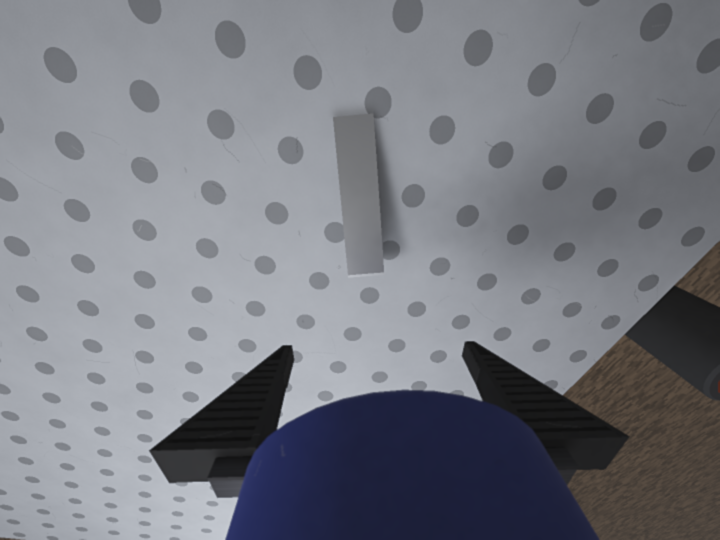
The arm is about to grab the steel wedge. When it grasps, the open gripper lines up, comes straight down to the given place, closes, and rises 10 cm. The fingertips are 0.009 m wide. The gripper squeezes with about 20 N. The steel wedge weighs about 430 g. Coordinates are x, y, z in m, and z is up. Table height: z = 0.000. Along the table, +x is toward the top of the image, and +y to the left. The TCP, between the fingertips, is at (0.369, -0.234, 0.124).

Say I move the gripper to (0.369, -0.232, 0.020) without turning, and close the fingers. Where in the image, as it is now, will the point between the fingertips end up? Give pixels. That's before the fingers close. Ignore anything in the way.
(364, 255)

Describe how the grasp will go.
It's held firmly, and lifts cleanly.

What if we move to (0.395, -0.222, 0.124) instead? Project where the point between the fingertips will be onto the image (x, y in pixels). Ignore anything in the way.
(352, 303)

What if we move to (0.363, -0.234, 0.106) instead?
(375, 333)

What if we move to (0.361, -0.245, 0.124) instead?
(403, 363)

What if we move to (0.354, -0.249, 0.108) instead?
(403, 349)

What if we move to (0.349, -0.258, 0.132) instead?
(432, 395)

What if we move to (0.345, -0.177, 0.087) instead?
(279, 338)

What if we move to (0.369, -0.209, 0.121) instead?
(324, 347)

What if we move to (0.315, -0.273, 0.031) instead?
(414, 318)
